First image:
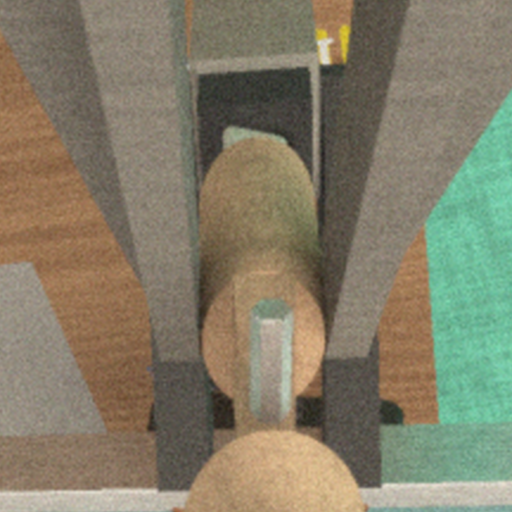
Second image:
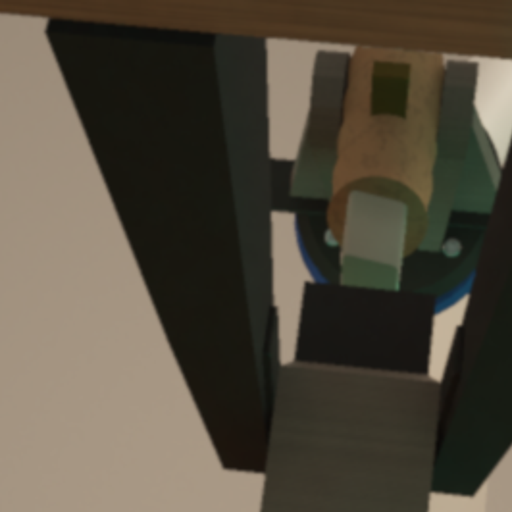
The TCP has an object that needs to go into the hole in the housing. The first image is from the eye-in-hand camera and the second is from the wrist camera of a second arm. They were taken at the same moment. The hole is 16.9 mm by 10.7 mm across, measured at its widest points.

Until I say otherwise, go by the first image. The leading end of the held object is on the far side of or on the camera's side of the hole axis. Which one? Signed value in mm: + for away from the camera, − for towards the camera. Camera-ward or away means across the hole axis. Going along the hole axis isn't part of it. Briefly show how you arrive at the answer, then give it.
The first image: leading end at [254, 170], hole at [256, 172]
The second image: leading end at [369, 282], hole at [365, 331]
Let g be the gap along the axis, d the offset away from the first image's camera, and s the offset to the right in the first image
s ≈ -0.3 mm
In the first image it looks -0.3 mm out along the axis: 0.5 g + 0.87 d = -0.3
In the second image it looks 7.2 mm out along the axis: 0.88 g + 0.47 d + 0.01 s = 7.2
Solving: g = 12.1 mm, d = -7.3 mm
Answer: -7.3
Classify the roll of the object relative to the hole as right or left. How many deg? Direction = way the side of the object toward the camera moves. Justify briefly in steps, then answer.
Across its leading end, its midline runs from [225, 171] to [284, 169]
Matched to the hole, that would run from [225, 172] to [284, 168]
So it's rolled about 2° right
Answer: Right, 2°
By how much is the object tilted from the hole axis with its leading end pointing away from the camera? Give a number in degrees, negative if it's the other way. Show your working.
Leading end at [254, 170]
50 mm back along its center line: [266, 406]
If it were straight, that would be at [259, 399]
The difference has a component of 6.4 px away from the camera
At about 6.78 px/mm, that's 6.4 / 6.78 = 0.9 mm
Its back end leans asin(0.9 / 50) = 1° that way, so its leading end points towards the camera
Answer: -1
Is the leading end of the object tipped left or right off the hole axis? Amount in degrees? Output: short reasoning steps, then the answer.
Leading end at [254, 170]
50 mm back along its center line: [266, 406]
If it were straight, that would be at [259, 399]
The difference has a component of 6.3 px right
At about 9.05 px/mm, that's 6.3 / 9.05 = 0.7 mm
Its back end leans asin(0.7 / 50) = 1° that way, so its leading end points left
Answer: Left, 1°
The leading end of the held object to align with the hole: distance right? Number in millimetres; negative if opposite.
0.3
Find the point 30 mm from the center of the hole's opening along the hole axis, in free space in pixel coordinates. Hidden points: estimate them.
[259, 285]
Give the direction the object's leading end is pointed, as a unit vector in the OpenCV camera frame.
[0.06, -0.66, 0.75]
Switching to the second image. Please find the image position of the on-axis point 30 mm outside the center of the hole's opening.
[386, 149]
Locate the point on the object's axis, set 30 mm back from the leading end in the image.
[391, 112]
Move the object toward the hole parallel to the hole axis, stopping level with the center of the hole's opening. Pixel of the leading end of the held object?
[360, 354]
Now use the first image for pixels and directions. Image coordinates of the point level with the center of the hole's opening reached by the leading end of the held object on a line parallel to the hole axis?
[253, 130]
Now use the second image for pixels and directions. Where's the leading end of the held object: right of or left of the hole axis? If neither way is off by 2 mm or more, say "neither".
neither
